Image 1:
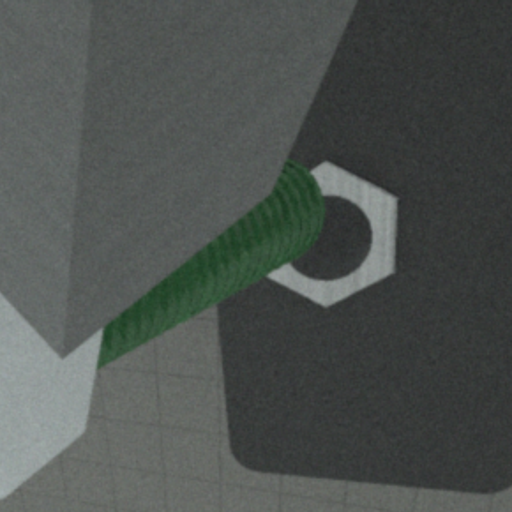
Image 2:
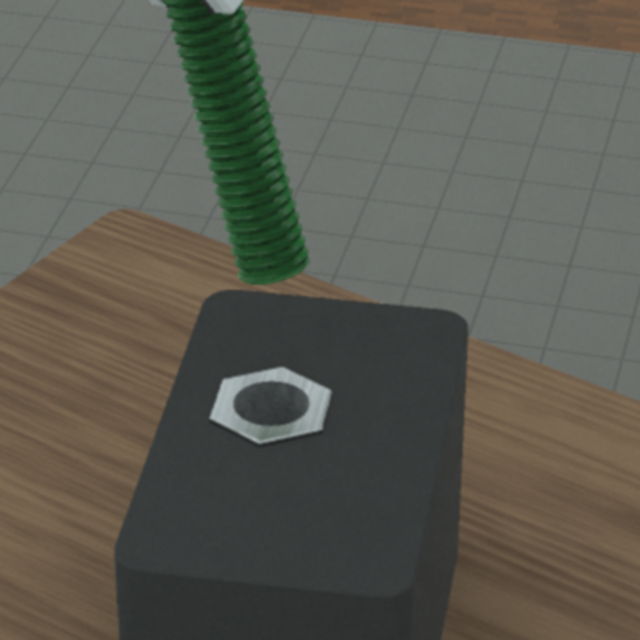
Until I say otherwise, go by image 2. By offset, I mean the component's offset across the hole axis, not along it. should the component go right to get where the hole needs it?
no
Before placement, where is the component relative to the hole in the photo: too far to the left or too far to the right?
It's too far to the right.
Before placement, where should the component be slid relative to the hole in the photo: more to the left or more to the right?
It should be slid more to the left.
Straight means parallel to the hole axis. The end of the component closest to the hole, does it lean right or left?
It leans right.
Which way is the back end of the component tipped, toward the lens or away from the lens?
Away from the lens
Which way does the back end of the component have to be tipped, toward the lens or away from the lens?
Toward the lens
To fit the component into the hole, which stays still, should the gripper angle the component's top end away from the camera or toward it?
Angle the top end 11 degrees toward the camera.
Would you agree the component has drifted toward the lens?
No
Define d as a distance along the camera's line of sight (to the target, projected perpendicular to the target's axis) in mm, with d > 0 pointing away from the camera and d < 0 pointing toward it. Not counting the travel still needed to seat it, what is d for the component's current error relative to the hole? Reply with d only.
18.9
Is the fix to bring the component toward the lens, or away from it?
Toward the lens, 18.9 mm.
